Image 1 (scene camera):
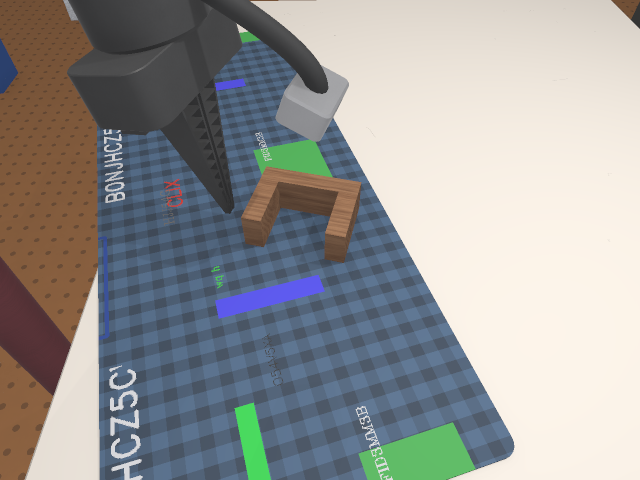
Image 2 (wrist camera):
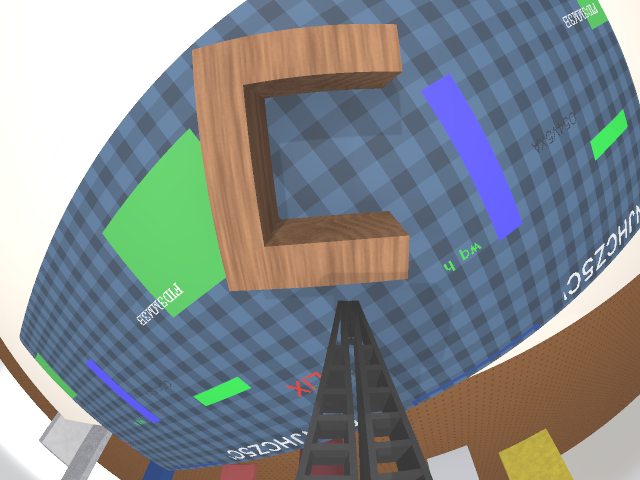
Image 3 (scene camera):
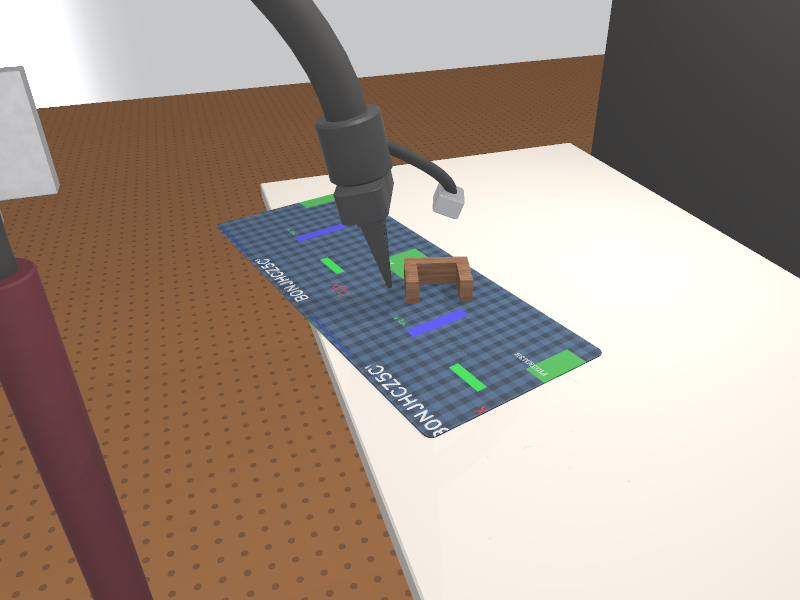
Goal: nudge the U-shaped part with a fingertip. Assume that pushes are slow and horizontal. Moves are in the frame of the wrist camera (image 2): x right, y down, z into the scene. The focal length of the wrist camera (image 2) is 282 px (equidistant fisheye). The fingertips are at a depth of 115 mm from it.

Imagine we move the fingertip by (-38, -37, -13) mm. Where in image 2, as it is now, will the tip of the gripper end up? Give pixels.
(248, 213)

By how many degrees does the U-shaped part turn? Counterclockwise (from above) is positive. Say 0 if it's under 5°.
-18
